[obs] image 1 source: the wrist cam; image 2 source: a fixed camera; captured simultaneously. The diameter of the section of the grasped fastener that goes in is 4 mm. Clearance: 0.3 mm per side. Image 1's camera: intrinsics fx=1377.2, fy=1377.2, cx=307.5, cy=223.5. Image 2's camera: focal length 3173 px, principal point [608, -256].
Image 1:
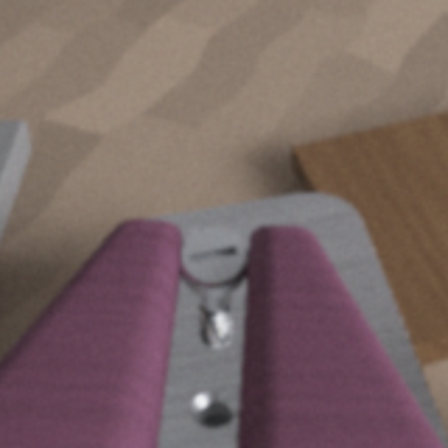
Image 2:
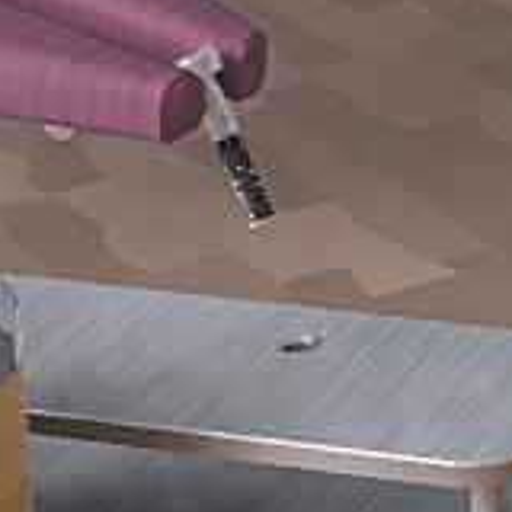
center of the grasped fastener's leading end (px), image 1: [216, 335]
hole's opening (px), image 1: [214, 409]
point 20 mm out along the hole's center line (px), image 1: [203, 302]
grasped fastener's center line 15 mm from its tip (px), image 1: [214, 287]
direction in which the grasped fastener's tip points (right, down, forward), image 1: [-0.05, 0.43, 0.90]
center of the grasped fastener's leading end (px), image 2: [263, 220]
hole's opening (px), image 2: [297, 343]
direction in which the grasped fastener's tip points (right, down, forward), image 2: [0.40, 0.91, 0.05]
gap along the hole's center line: 17.7 mm
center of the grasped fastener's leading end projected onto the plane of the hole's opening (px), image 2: [270, 342]
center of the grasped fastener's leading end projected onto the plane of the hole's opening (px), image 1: [225, 429]

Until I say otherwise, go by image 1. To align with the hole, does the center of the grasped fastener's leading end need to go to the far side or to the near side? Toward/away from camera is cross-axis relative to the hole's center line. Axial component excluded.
far side

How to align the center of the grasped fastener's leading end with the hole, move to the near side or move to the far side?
far side

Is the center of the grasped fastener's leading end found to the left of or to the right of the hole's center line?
right

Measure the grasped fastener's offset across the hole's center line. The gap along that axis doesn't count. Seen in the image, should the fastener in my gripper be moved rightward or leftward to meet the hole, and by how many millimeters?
Leftward, 1.2 mm

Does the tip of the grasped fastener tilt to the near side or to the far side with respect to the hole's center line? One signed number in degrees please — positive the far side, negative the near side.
24

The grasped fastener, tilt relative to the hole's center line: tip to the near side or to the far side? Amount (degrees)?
24° to the far side

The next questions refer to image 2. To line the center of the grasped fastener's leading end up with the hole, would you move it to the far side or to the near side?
near side

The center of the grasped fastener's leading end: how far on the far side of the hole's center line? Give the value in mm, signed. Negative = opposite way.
0.9
